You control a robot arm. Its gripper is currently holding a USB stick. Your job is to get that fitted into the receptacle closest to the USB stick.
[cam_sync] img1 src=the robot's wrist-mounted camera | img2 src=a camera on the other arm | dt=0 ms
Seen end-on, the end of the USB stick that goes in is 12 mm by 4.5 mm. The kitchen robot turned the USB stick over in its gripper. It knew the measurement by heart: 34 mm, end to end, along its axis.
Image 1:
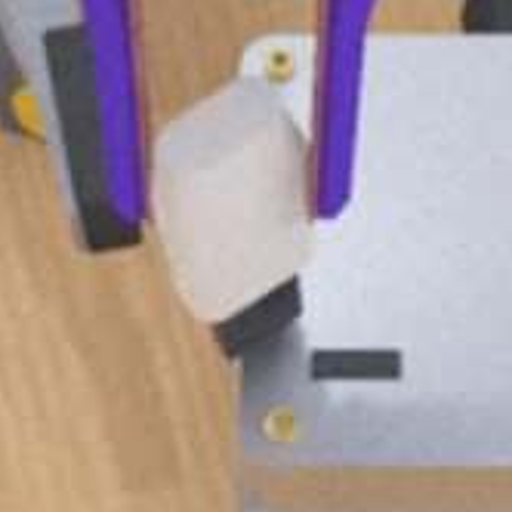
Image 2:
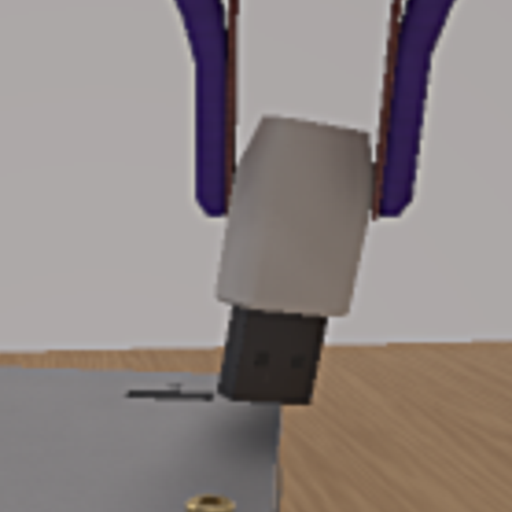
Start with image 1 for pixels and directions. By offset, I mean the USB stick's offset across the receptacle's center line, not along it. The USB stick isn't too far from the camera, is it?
Yes, it is.

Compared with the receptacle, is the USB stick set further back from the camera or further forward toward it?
Further back

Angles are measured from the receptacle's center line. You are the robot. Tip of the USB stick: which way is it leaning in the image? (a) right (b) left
a

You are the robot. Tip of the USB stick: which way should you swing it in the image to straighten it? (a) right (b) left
b

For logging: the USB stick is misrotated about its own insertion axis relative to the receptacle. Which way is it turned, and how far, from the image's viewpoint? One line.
counterclockwise 31.0 degrees

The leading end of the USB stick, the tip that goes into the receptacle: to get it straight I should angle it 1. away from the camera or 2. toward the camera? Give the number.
2

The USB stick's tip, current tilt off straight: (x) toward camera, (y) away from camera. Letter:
y

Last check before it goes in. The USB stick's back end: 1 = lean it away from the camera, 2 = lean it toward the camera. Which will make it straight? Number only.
1

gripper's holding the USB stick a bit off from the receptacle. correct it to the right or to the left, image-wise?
to the right

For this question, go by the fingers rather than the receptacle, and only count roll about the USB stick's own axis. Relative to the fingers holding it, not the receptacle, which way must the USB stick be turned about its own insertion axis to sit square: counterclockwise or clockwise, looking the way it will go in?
Clockwise
